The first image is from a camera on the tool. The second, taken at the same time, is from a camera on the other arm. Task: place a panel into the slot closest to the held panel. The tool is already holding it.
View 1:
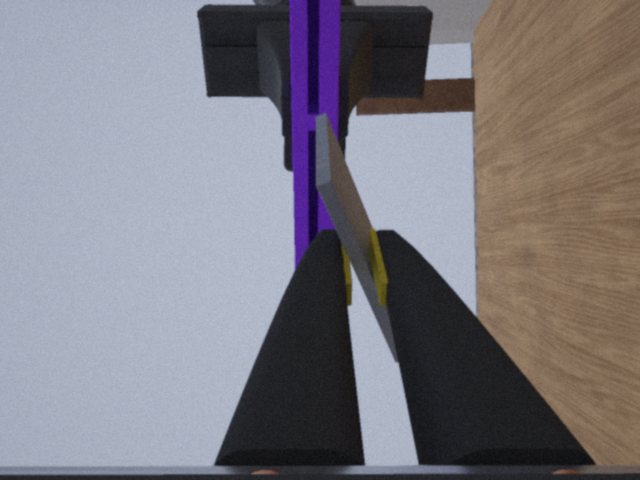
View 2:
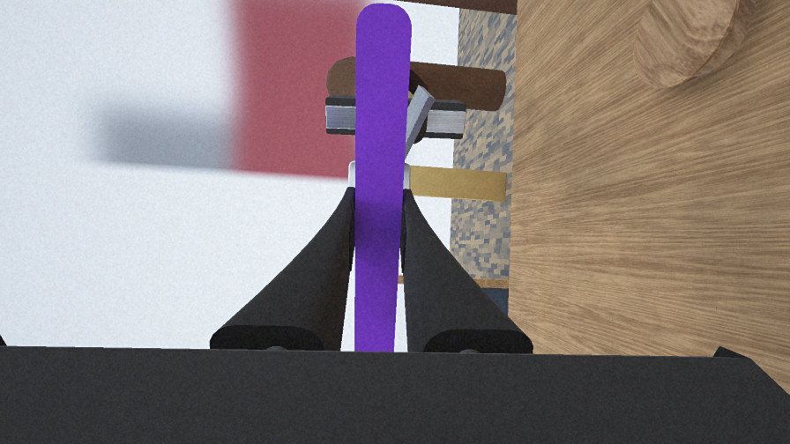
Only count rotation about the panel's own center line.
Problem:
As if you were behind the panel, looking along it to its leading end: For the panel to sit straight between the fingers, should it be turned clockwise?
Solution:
yes
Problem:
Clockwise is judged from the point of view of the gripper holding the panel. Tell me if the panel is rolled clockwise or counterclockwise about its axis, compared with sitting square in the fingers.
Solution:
counterclockwise
